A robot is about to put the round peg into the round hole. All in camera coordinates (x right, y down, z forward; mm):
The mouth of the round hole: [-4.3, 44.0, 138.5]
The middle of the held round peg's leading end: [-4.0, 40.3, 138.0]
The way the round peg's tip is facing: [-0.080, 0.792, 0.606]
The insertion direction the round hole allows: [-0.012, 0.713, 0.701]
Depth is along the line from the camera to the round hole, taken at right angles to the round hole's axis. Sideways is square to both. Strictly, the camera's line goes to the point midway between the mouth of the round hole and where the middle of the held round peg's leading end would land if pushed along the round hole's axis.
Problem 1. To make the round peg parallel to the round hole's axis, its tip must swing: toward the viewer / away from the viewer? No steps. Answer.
Away
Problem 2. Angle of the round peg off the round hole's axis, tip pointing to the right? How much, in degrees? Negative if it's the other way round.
-4
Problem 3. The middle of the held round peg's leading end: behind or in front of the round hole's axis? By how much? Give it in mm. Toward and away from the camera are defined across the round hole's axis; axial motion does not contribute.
Behind, 2.1 mm
